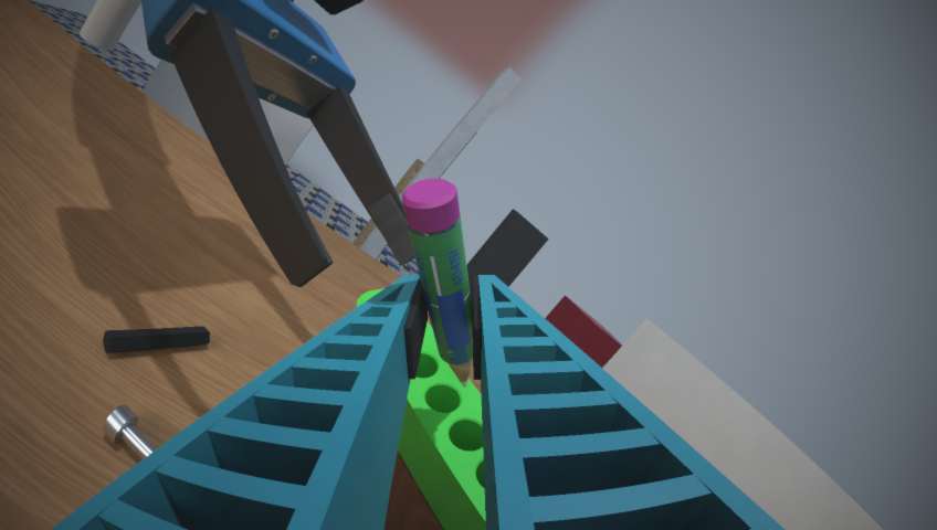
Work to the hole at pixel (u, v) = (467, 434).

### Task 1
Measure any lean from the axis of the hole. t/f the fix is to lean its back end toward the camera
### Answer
false
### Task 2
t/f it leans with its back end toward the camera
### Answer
true
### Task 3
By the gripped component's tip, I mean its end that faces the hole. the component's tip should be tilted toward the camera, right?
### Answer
yes
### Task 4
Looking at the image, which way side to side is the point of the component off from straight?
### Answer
Right
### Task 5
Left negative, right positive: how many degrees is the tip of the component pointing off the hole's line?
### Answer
14°
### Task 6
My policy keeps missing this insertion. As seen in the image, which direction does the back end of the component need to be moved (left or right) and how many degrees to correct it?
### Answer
Right, 14 degrees
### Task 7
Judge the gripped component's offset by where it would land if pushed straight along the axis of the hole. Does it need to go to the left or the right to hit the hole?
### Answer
right
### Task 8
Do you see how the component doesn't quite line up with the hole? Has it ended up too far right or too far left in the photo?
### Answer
It's ended up too far left.
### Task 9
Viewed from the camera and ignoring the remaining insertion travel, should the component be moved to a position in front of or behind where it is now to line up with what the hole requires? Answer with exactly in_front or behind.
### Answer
in_front
